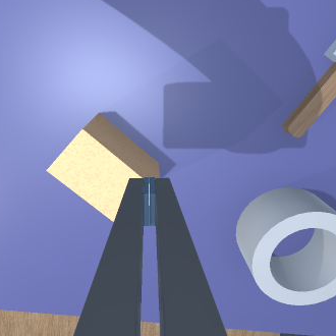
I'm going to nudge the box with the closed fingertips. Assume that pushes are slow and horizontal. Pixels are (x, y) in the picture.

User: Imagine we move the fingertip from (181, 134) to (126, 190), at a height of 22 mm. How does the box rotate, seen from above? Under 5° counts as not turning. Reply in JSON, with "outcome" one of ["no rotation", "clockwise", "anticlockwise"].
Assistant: {"outcome": "clockwise"}
